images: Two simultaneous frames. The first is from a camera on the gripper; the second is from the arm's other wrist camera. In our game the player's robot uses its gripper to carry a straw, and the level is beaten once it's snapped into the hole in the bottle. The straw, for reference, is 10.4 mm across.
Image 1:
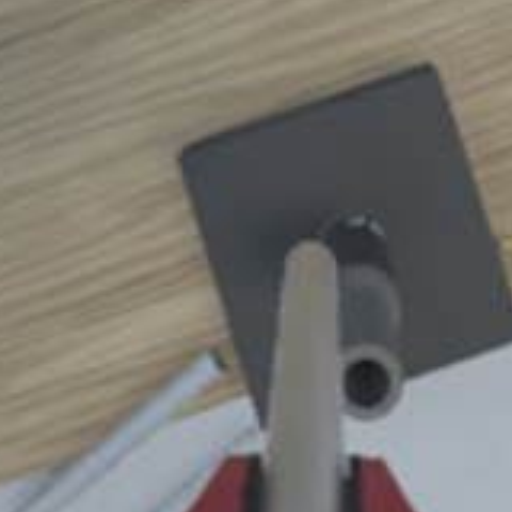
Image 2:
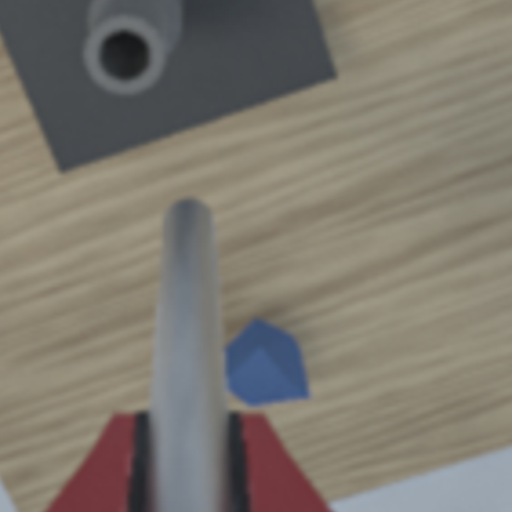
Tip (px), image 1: [310, 267]
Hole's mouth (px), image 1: [366, 383]
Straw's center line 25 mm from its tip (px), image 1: [308, 323]
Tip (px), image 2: [189, 222]
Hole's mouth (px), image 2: [124, 55]
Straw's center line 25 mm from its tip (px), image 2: [189, 278]
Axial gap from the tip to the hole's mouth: 16 mm
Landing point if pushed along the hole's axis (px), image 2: [188, 192]
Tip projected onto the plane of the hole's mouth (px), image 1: [311, 241]

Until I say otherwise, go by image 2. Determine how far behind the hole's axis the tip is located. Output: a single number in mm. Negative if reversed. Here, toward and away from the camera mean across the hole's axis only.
+29
